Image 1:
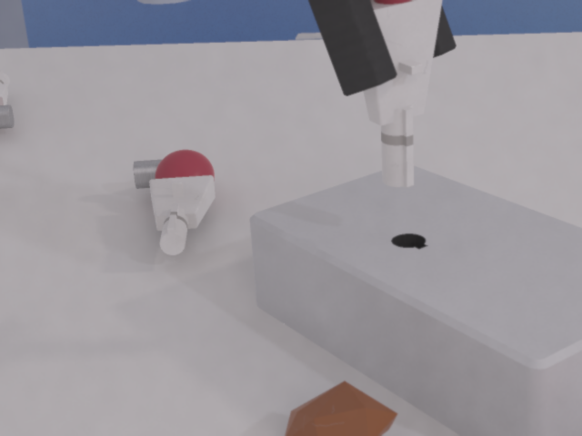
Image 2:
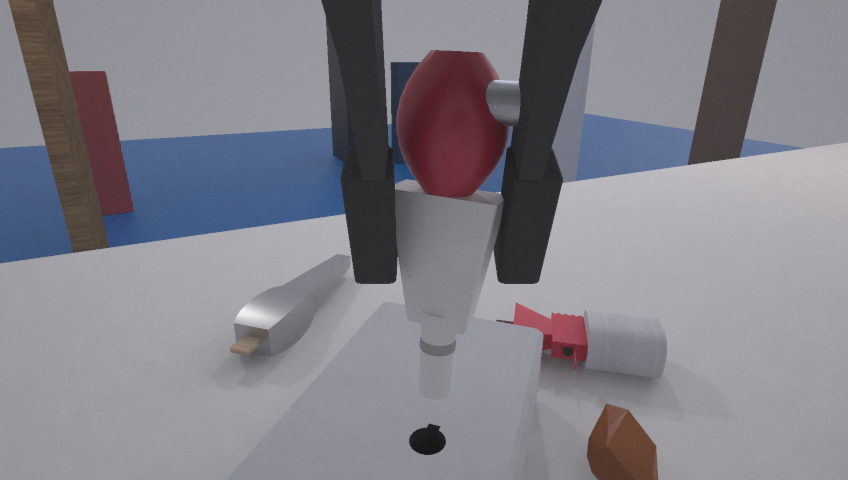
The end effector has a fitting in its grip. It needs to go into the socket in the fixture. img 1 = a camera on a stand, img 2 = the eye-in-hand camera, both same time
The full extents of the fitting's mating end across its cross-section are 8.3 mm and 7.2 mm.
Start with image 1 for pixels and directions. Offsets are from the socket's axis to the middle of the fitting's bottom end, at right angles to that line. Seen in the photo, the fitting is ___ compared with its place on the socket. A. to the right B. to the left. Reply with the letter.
B
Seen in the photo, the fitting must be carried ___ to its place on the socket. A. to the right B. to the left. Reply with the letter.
A
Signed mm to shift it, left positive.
-2.2 mm
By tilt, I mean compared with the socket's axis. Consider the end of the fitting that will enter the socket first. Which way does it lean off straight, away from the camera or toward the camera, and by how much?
Away from the camera, 2°
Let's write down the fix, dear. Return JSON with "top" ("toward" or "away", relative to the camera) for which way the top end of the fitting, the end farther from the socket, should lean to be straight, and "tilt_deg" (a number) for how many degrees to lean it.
{"top": "away", "tilt_deg": 2}
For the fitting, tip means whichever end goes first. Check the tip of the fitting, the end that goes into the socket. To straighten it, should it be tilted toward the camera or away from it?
Toward the camera
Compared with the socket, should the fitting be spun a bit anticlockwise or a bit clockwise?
anticlockwise
